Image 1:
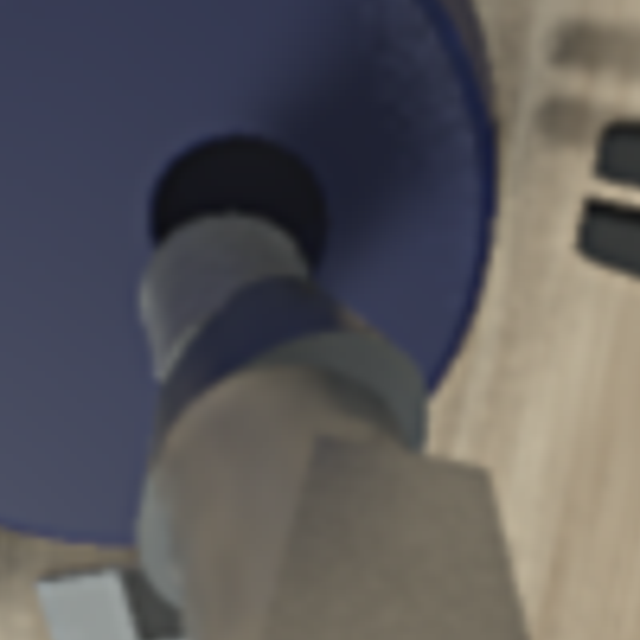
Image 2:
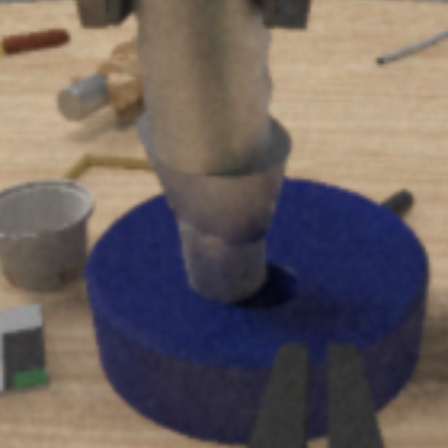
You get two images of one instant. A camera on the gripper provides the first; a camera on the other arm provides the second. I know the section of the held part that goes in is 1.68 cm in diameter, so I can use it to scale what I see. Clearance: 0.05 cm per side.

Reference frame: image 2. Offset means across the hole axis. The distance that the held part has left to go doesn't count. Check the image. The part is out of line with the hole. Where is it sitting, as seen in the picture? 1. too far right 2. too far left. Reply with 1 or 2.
2
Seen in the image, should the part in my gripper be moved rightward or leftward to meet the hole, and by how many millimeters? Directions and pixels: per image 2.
Rightward, 6.5 mm
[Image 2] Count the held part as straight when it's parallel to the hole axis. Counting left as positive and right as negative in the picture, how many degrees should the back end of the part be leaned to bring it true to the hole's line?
-3°
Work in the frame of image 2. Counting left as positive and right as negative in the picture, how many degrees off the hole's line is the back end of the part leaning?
3°
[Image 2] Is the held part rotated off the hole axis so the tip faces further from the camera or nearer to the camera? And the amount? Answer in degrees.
14° further
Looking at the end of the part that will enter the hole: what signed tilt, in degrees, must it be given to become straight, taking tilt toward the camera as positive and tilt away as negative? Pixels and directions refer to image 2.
14°
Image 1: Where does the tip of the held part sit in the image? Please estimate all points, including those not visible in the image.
[224, 289]
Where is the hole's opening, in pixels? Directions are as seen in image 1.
[239, 221]
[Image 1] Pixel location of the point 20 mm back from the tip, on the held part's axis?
[254, 384]
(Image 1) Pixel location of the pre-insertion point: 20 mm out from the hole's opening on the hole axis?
[216, 300]
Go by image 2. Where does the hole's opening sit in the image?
[257, 283]
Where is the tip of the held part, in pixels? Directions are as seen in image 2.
[227, 273]
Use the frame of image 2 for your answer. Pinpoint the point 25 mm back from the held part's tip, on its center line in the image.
[217, 184]
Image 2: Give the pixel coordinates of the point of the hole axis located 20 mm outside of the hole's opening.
[257, 200]
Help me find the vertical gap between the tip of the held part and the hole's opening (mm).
2.2
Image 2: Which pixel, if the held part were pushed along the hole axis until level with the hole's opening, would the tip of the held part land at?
[227, 281]
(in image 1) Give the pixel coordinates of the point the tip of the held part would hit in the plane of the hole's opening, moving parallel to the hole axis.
[226, 280]
